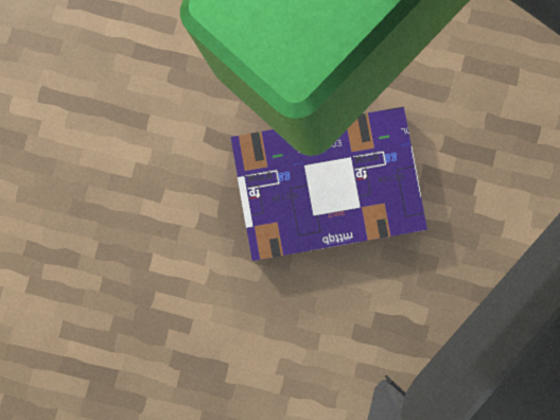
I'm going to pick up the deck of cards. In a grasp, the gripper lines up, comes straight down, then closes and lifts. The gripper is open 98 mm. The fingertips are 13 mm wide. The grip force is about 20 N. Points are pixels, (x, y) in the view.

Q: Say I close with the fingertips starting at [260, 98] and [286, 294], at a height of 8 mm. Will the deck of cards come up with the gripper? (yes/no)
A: yes
